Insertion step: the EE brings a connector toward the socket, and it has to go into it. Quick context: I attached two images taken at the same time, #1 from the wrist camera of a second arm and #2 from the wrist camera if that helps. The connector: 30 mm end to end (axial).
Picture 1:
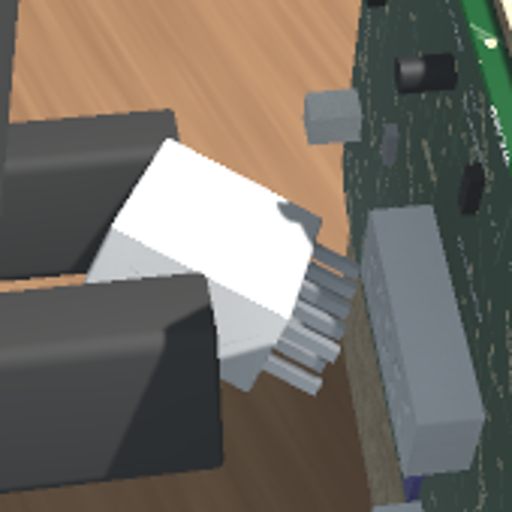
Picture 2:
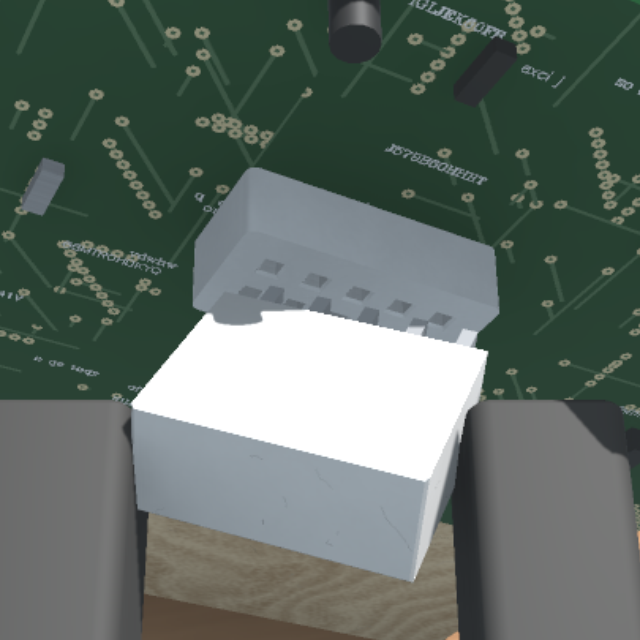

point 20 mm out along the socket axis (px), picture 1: x=228, y=357
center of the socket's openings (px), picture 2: x=346, y=308
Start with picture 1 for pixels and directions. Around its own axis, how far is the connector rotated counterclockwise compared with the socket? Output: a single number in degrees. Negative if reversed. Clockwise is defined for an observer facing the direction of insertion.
27
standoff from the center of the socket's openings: 0.006 m
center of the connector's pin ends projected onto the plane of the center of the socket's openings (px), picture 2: x=367, y=286
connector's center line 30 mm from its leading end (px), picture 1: x=123, y=215
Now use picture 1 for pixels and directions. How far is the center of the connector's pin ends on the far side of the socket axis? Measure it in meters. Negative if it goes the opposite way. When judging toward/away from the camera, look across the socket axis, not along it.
-0.004
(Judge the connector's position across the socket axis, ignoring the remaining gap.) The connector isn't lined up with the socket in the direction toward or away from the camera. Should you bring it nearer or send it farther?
Farther
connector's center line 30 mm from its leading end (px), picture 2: x=271, y=494
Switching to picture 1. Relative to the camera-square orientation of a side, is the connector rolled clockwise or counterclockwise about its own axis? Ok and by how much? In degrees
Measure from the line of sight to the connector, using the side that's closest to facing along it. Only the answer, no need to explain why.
clockwise, 30°
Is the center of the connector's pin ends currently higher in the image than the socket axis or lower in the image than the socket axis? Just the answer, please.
higher
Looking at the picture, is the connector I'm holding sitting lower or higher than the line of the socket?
higher
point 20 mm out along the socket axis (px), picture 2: x=349, y=472
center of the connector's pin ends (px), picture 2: x=368, y=337
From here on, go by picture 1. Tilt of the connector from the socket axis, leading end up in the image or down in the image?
down
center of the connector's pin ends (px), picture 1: x=339, y=327
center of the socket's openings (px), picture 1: x=386, y=340
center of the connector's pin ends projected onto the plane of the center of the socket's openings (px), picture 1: x=390, y=322
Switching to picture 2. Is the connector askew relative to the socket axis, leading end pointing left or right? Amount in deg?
right, 17°
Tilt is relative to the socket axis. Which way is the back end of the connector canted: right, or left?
It's canted left.
